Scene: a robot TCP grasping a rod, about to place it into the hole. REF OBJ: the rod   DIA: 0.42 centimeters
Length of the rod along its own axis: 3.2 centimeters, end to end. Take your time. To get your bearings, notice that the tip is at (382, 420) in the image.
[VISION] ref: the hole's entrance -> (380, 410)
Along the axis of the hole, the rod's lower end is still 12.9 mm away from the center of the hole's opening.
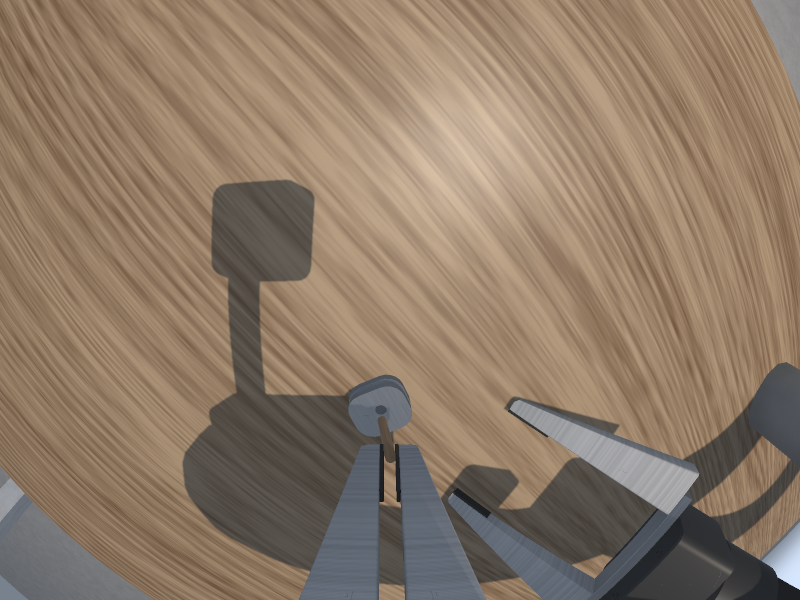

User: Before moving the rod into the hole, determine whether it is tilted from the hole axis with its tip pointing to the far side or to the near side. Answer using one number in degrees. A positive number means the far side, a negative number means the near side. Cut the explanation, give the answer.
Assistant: +6
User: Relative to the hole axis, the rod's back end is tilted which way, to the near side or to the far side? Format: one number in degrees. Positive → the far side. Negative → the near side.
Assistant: -6
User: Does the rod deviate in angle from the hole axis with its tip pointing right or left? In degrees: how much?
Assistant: Left, 5°
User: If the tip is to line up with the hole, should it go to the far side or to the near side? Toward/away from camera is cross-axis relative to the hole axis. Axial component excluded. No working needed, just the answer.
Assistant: Far side
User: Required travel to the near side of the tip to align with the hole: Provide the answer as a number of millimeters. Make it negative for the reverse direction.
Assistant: -2.9
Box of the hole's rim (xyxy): [375, 405, 386, 414]
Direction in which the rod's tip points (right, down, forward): [-0.14, -0.17, 0.97]
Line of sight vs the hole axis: 33°
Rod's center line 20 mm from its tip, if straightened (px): (383, 446)
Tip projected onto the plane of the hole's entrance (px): (381, 405)
